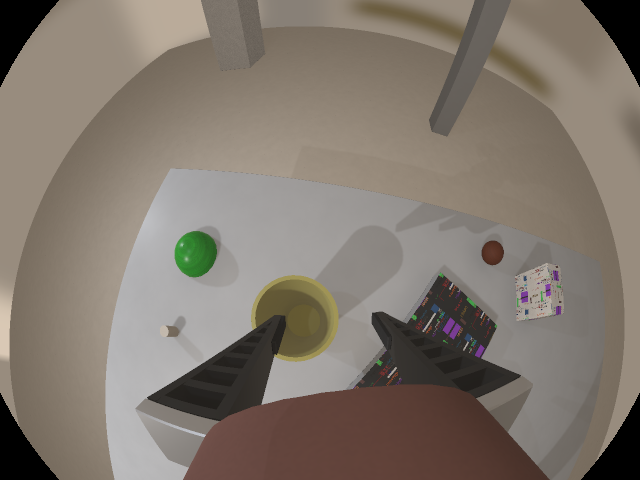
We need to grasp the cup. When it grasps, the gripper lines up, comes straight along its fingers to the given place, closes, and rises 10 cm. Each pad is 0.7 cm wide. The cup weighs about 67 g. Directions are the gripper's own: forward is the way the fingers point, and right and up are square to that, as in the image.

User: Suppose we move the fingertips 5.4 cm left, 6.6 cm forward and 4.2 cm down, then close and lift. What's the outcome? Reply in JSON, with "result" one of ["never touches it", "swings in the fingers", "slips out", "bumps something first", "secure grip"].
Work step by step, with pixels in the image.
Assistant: Open fingertips: (242, 331) and (294, 333)
Their height above the table: 7.4 cm
Way in: a finger hits the cup at (296, 361).
Answer: {"result": "bumps something first"}

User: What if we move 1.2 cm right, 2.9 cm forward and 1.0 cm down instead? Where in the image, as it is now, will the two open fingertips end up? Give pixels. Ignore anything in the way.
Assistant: (308, 317) and (377, 313)

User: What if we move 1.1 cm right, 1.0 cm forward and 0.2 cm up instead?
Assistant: (305, 310) and (384, 306)

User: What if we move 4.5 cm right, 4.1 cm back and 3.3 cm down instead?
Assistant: (374, 406) and (460, 385)

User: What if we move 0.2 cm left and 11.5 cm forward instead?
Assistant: (298, 278) and (345, 276)

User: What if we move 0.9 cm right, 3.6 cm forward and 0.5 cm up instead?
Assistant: (304, 294) and (372, 292)

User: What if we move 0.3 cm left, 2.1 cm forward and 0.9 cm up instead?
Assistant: (284, 295) and (359, 293)

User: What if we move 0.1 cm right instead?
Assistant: (287, 320) and (372, 317)

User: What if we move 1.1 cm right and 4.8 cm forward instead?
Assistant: (307, 296) and (370, 294)
